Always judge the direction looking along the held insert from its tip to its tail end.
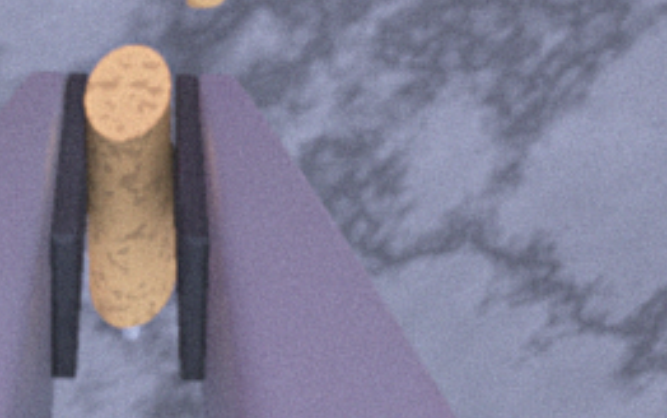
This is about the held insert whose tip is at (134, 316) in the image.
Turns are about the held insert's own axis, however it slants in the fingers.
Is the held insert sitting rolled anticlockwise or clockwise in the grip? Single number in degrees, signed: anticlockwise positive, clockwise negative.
11
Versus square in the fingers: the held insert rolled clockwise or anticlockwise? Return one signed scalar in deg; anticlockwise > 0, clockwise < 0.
11
